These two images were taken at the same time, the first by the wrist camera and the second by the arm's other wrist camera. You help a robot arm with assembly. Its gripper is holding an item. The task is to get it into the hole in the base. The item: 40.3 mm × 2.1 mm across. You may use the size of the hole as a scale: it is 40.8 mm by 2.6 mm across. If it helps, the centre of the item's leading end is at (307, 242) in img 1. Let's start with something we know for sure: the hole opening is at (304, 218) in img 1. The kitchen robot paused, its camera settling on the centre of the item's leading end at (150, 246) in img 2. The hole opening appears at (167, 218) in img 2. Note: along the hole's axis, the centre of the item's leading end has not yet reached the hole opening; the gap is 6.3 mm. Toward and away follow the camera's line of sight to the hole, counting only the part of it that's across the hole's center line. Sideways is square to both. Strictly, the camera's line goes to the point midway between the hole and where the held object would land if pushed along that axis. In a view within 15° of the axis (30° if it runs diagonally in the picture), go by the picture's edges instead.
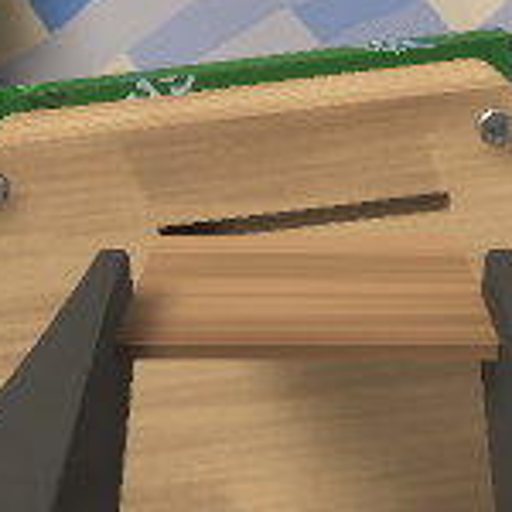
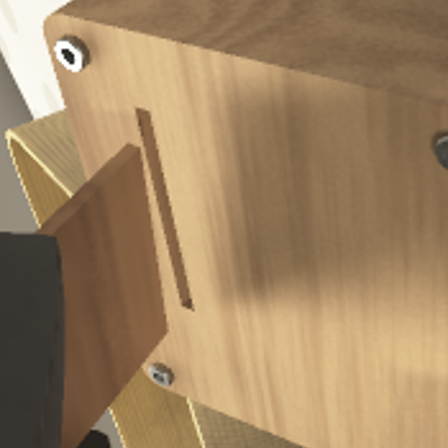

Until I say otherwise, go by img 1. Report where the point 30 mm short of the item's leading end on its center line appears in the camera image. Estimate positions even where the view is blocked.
(307, 329)
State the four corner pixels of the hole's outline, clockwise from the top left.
(157, 227), (449, 191), (450, 209), (160, 245)
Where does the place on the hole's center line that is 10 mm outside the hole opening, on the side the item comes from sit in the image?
(306, 239)
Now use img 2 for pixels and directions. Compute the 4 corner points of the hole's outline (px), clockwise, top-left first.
(134, 106), (149, 110), (194, 311), (181, 306)
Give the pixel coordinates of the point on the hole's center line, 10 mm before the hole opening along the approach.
(127, 259)
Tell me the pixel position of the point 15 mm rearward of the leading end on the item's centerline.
(87, 316)
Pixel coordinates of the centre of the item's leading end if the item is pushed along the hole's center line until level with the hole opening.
(175, 220)
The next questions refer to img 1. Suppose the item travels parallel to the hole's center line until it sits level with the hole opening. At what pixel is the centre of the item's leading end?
(305, 229)
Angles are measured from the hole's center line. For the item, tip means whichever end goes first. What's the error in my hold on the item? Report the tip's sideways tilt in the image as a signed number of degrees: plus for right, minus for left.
1.7°
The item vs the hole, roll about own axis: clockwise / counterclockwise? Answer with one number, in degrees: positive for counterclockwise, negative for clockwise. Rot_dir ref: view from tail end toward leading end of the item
-6.7
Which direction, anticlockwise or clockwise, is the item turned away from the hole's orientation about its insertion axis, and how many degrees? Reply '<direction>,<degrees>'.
clockwise,6.7
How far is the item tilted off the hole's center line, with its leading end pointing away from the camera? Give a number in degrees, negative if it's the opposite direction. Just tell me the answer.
-1.0
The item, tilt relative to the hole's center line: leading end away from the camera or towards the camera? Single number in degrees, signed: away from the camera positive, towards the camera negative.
-1.0
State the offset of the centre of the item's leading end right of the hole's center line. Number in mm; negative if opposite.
0.1
